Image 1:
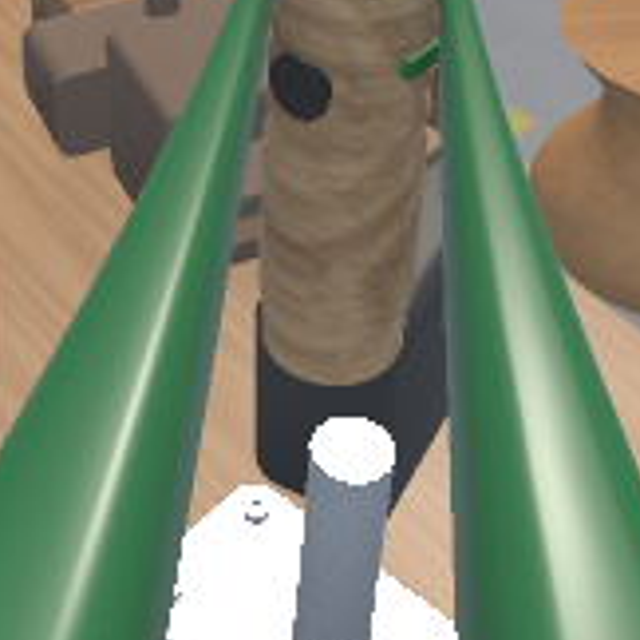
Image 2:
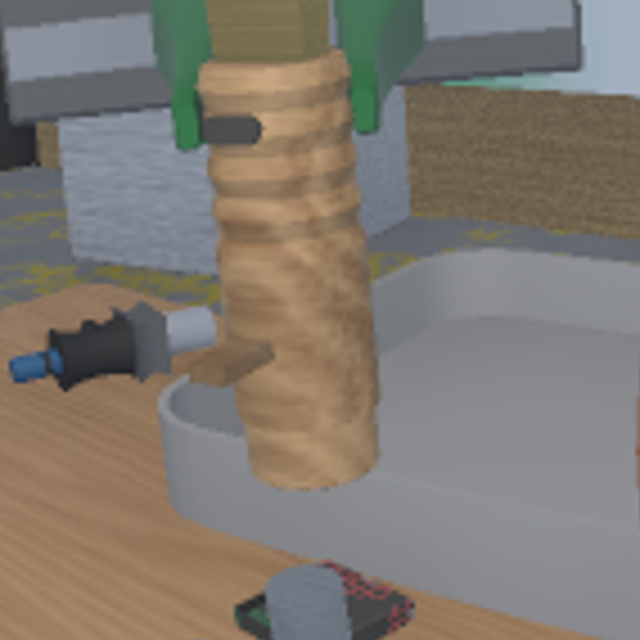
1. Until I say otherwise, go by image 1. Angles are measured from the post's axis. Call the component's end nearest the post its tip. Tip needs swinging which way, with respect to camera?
Toward the camera.
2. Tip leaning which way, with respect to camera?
Away from the camera.
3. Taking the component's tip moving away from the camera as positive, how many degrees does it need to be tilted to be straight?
-4°
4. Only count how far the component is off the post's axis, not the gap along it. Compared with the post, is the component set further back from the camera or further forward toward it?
Further forward
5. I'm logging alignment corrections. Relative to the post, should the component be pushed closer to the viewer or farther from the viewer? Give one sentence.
It should be pushed farther from the viewer.
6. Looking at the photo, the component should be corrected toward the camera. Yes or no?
No
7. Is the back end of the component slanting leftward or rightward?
It slants leftward.
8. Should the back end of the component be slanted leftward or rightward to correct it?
It should be slanted rightward.
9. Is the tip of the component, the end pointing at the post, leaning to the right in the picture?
Yes
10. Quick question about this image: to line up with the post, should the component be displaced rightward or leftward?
It should be displaced rightward.
